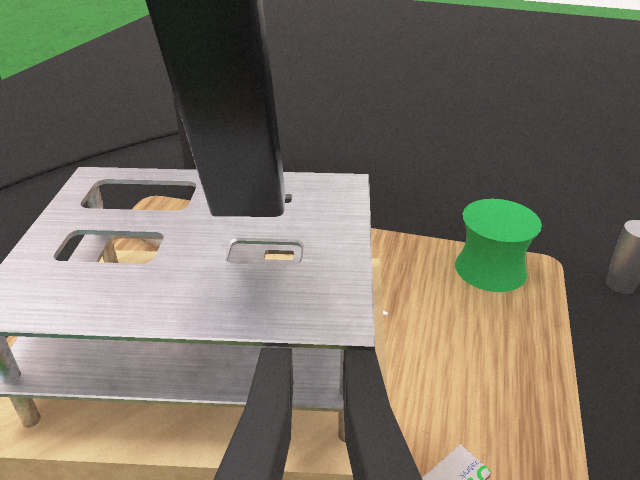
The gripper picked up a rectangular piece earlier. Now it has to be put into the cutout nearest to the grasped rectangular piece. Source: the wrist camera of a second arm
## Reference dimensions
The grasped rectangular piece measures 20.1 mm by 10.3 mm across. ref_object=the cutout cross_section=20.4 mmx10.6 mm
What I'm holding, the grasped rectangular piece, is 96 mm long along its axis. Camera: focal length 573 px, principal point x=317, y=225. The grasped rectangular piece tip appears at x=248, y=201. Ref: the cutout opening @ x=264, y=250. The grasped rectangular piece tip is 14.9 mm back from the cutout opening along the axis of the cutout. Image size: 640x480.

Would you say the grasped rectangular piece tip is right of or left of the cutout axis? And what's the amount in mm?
left, 3.5 mm

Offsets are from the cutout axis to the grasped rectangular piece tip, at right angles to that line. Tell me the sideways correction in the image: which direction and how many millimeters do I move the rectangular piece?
Right, 3.5 mm

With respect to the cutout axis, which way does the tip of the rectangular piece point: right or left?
right

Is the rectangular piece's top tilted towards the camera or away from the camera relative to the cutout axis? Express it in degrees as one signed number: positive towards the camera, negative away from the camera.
+19

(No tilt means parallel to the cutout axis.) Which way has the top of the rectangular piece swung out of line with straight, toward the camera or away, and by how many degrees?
Toward the camera, 19°

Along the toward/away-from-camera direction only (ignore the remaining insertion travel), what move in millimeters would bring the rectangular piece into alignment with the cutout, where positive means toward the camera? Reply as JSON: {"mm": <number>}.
{"mm": 3.2}

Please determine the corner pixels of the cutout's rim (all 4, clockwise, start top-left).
x=232, y=238, x=302, y=240, x=299, y=263, x=225, y=261

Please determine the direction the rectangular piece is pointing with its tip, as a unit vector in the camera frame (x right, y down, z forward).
[0.03, 0.58, 0.81]

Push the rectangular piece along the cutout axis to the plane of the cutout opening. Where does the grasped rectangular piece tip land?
x=251, y=245

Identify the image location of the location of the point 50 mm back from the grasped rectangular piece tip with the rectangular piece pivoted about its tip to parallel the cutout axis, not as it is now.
x=231, y=11

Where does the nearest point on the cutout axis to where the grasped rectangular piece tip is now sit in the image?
x=261, y=206
